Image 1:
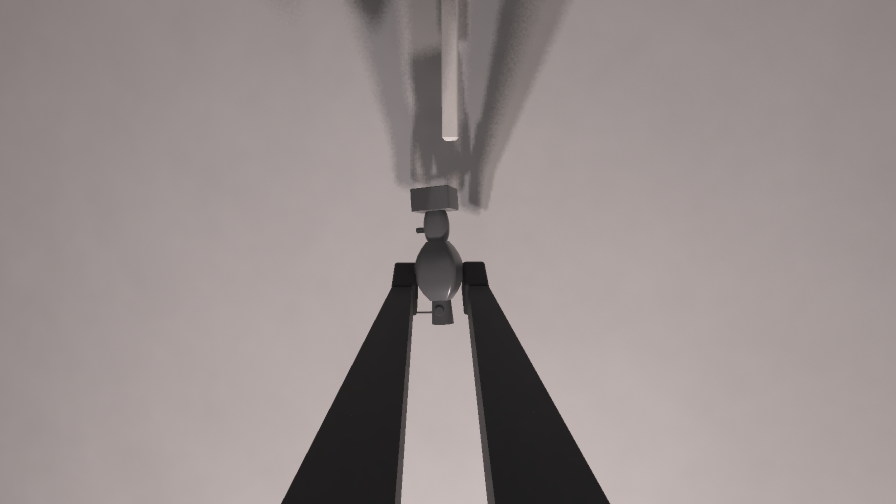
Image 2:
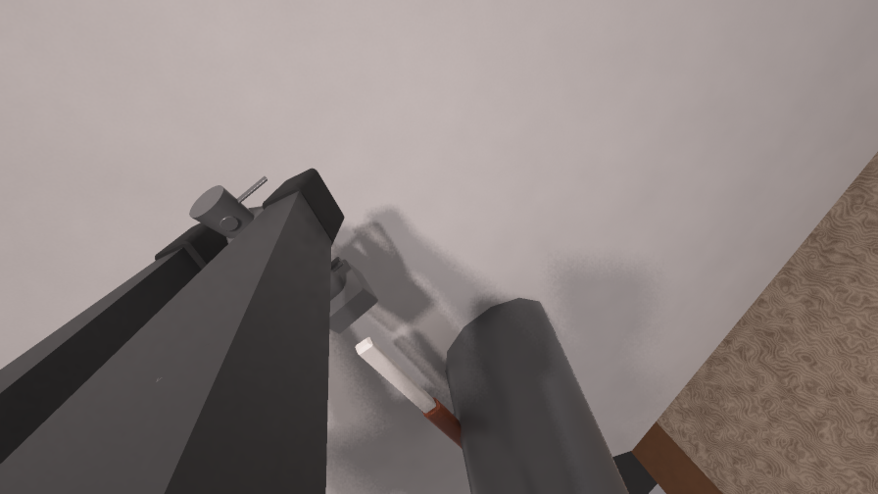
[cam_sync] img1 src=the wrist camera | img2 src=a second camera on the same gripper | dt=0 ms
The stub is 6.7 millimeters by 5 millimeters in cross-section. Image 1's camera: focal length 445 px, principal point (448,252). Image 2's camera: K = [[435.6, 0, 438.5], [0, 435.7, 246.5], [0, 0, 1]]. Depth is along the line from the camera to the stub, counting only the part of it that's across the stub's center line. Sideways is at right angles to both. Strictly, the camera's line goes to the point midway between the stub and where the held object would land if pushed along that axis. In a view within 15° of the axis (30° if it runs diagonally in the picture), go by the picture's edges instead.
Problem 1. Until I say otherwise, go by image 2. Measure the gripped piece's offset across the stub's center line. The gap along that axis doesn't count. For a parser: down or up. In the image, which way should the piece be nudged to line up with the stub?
down

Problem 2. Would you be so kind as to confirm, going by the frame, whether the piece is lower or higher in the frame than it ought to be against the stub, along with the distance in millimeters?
Higher, 7.4 mm

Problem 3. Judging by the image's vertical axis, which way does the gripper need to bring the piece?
Down

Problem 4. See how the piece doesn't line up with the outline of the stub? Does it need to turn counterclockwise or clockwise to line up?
clockwise

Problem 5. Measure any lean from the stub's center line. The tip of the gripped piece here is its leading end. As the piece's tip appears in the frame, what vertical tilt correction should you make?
Tip tilted down

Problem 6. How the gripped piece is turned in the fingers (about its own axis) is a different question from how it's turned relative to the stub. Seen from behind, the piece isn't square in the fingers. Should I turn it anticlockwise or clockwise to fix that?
clockwise

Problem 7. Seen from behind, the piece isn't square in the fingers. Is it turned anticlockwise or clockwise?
anticlockwise

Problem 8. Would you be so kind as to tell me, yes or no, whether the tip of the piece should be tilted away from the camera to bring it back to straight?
No

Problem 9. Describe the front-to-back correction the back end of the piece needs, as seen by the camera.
Leaning away from the camera

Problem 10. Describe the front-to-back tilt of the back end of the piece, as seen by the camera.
Leaning toward the camera

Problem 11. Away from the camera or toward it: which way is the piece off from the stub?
toward
